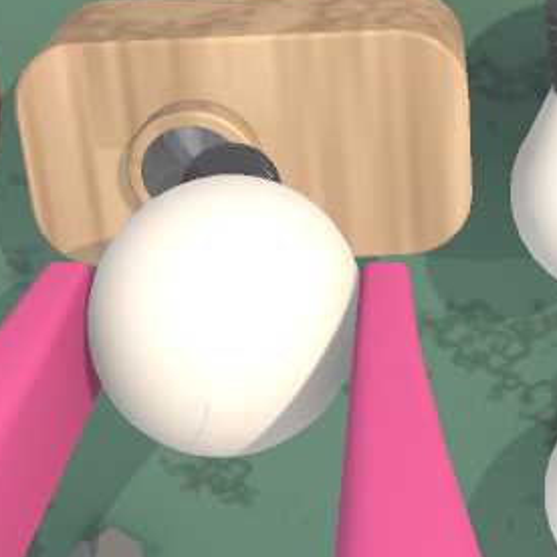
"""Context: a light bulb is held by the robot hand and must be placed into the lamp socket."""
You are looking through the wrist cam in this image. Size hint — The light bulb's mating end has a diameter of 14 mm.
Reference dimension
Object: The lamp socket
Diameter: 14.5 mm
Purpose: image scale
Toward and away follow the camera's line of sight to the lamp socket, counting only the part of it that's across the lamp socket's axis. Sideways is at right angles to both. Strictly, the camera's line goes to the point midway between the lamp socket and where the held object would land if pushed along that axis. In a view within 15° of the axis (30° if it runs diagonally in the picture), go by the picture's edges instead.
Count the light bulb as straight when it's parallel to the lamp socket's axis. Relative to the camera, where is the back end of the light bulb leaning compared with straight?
Toward the camera

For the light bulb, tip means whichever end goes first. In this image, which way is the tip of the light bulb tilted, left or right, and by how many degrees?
Left, 7 degrees

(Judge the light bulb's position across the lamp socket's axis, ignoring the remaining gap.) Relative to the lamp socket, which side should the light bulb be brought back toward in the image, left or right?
Left

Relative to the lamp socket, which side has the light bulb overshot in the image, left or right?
Right

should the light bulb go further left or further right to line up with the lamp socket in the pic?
further left
